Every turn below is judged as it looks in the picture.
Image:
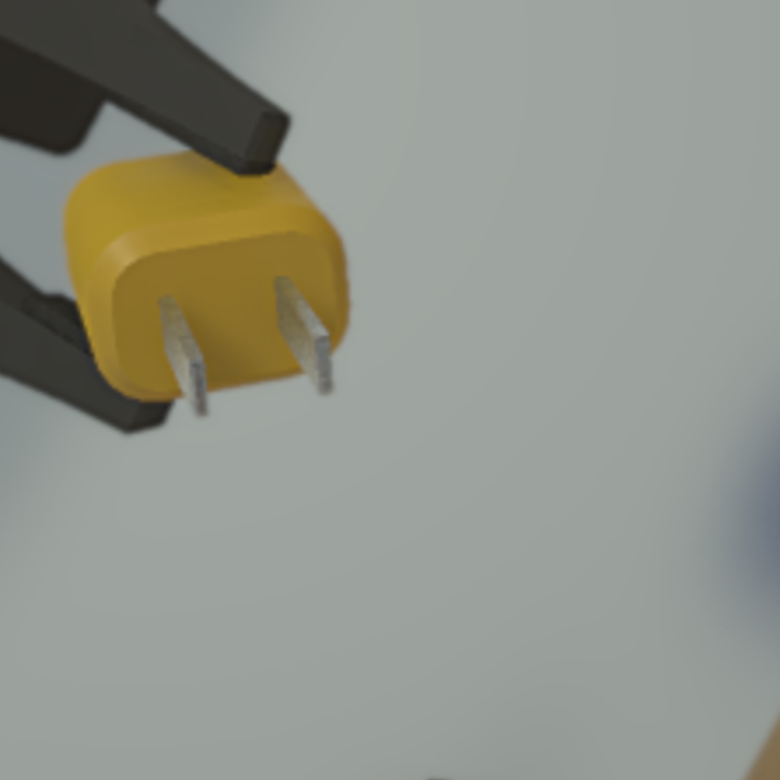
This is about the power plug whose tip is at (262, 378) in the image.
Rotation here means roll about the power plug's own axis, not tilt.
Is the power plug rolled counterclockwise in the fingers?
yes
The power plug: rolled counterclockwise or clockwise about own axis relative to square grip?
counterclockwise
